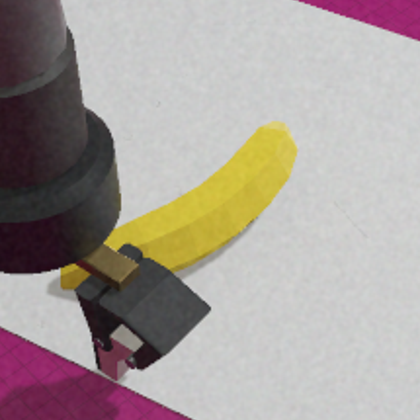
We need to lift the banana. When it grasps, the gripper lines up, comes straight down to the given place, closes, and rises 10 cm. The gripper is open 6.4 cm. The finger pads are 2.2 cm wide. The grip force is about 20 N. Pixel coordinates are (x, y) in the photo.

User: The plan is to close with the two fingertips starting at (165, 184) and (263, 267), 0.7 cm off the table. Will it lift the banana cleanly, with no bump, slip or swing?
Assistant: Yes.
